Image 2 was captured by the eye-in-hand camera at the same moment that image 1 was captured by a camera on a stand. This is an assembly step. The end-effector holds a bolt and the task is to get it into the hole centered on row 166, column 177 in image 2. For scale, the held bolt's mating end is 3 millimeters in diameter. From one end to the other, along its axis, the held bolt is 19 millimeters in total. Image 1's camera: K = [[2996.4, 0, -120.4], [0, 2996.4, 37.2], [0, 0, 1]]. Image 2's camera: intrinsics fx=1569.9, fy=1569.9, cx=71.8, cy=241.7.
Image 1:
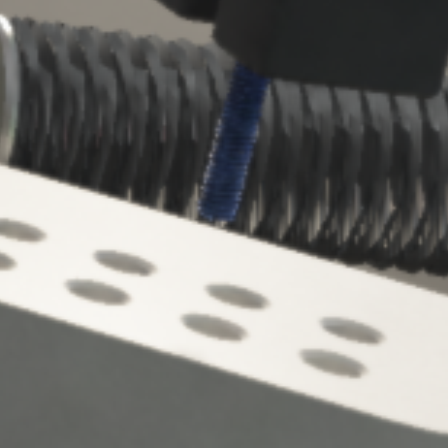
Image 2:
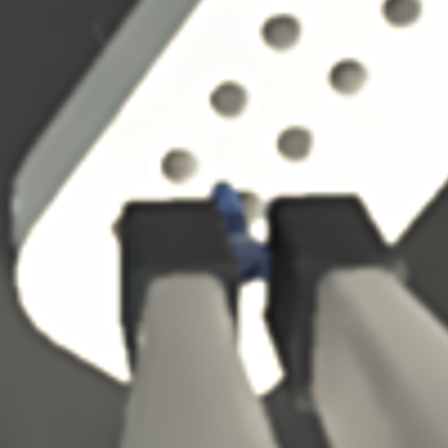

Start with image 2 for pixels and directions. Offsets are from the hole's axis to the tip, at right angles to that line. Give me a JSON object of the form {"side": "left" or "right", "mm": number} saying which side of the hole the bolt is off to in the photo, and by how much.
{"side": "right", "mm": 4}
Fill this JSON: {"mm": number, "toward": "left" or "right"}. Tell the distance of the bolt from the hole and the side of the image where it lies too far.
{"mm": 4, "toward": "right"}
